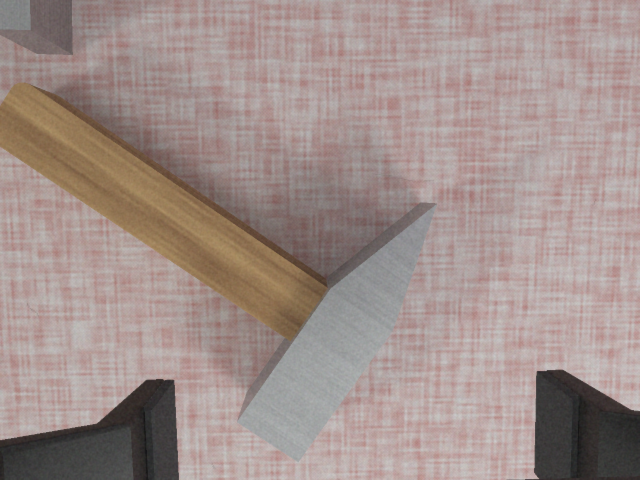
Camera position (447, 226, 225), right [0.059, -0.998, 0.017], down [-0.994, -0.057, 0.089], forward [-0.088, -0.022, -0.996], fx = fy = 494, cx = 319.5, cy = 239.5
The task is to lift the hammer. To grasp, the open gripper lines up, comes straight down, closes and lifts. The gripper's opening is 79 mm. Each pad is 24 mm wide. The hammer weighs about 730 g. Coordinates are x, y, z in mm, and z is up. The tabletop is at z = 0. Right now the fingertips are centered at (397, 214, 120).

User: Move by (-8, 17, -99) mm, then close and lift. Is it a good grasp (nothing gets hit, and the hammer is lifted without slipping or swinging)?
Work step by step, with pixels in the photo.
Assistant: Open fingertips: (200, 335) and (388, 330)
Their height above the table: 21 mm
Way in: a finger hits the hammer at (392, 309).
Answer: No
